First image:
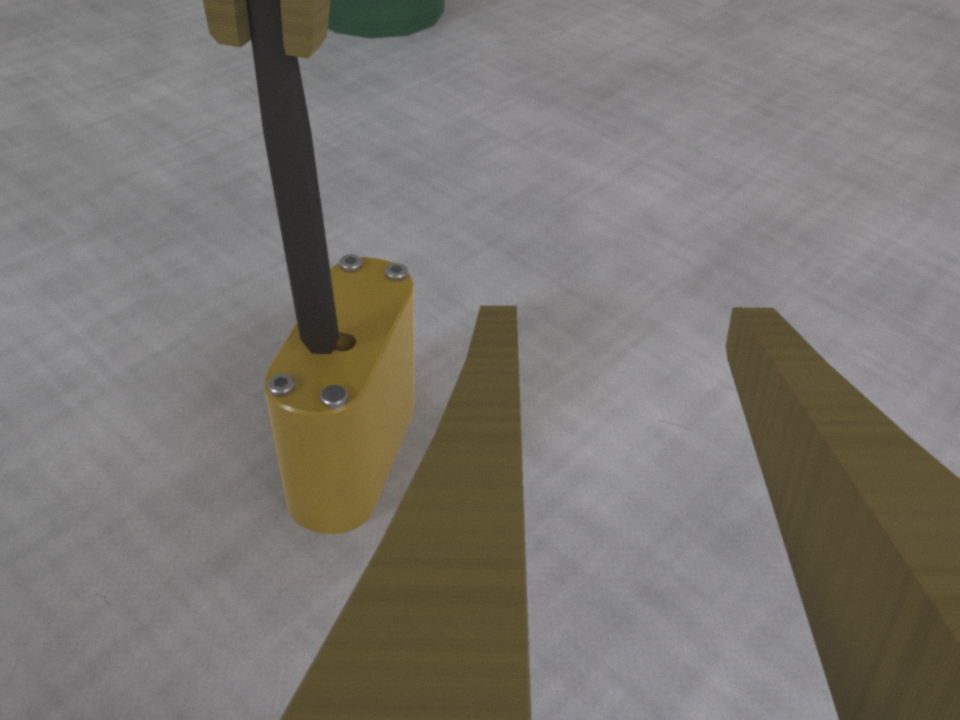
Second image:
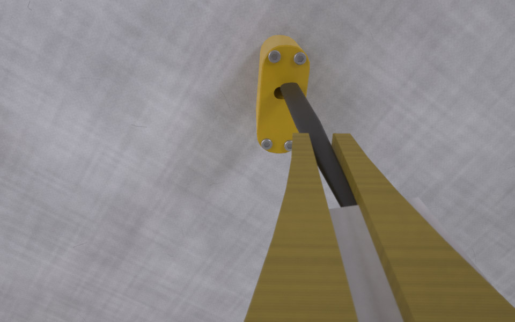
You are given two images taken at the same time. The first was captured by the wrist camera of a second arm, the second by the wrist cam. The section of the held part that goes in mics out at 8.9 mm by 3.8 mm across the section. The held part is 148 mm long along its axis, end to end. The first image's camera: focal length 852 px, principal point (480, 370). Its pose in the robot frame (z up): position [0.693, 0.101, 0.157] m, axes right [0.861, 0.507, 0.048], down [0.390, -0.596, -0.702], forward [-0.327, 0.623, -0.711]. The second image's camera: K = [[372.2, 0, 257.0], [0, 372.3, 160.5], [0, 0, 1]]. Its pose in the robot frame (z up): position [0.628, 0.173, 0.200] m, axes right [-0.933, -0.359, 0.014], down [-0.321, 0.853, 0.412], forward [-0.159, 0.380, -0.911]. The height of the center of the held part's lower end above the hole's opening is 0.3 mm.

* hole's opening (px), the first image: (332, 340)
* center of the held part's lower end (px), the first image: (321, 350)
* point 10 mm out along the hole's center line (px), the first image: (329, 307)
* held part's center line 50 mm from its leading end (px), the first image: (290, 150)
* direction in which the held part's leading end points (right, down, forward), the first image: [-0.01, 0.73, 0.68]
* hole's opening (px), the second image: (285, 93)
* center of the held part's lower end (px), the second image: (288, 85)
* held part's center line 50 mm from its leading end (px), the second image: (306, 120)
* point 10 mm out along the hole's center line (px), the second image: (286, 98)
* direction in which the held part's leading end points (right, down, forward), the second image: [-0.06, -0.44, 0.89]
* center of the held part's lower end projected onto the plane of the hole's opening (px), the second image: (288, 84)
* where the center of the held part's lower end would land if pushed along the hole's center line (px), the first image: (321, 351)

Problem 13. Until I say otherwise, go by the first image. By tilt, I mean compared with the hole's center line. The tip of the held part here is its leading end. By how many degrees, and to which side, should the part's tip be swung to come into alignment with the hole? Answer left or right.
2 degrees, left

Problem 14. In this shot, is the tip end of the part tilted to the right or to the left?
It's tilted to the right.

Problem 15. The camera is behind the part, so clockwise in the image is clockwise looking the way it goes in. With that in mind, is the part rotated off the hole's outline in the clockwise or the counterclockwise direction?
It's rotated off in the counterclockwise direction.

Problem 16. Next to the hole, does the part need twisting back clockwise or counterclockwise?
clockwise

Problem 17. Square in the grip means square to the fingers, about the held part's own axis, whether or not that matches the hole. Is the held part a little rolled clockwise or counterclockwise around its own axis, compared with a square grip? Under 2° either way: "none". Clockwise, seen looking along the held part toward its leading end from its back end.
counterclockwise

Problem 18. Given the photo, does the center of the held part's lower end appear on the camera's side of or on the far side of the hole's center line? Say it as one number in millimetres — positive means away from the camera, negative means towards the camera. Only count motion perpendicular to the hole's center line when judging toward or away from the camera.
-3.4

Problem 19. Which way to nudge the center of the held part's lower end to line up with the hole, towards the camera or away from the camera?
away

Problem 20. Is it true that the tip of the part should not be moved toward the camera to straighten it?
Yes
